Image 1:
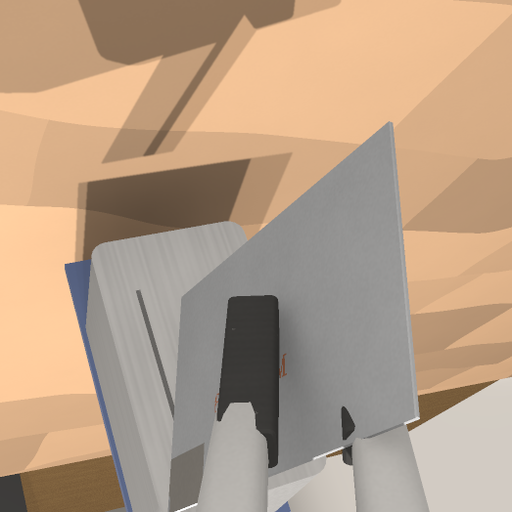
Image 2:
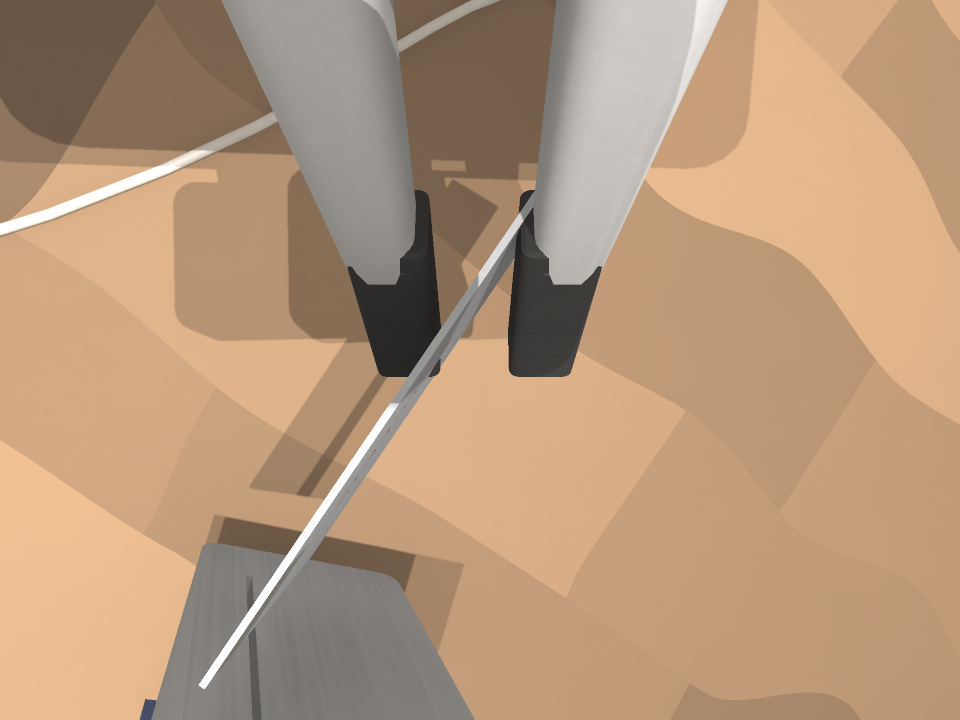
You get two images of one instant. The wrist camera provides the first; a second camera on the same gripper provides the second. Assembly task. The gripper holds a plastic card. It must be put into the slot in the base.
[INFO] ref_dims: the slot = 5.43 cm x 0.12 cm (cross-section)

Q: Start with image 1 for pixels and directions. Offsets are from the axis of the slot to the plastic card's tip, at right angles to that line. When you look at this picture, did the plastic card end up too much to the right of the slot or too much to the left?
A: right
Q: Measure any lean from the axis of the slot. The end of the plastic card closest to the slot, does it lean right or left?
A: It leans left.
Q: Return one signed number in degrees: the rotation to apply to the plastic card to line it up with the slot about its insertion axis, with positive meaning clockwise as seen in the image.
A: -19.1
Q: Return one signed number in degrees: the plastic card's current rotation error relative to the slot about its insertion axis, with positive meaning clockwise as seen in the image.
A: 19.1
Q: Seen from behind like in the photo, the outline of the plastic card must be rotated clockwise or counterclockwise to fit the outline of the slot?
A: counterclockwise
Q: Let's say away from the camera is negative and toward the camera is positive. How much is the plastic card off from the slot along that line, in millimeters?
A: +5.8 mm
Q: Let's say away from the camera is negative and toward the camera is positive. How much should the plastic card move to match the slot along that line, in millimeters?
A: -5.8 mm
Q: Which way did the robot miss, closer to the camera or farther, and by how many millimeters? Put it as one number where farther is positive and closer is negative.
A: -5.8 mm
